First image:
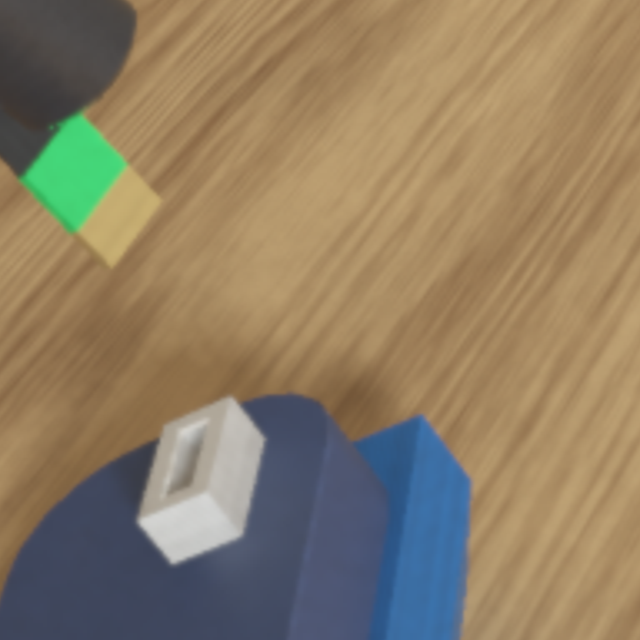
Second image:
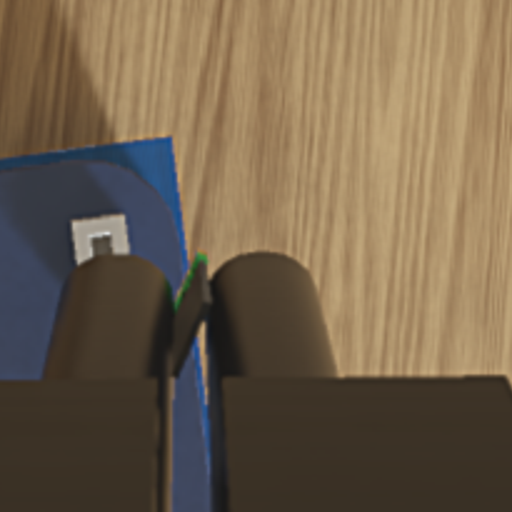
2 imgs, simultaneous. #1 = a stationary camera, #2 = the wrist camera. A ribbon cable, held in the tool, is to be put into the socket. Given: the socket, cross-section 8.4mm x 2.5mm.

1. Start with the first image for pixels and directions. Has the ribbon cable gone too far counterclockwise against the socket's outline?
No
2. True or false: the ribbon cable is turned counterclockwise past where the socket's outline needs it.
False
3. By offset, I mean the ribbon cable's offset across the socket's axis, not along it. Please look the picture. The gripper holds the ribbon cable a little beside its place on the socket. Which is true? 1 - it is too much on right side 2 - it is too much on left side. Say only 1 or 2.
1
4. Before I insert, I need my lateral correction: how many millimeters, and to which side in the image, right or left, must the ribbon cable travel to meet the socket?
8 mm, left
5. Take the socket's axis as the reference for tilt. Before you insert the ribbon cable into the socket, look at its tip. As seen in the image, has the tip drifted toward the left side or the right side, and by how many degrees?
The right side, 4.9 degrees
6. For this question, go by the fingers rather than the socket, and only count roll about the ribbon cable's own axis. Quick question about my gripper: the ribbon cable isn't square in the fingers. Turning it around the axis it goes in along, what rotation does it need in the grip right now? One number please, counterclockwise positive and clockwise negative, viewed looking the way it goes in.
24.2°
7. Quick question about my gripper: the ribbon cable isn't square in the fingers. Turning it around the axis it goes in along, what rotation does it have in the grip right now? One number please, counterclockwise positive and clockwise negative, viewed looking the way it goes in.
-24.2°
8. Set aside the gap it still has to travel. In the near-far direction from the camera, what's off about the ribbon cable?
It's too near the camera.
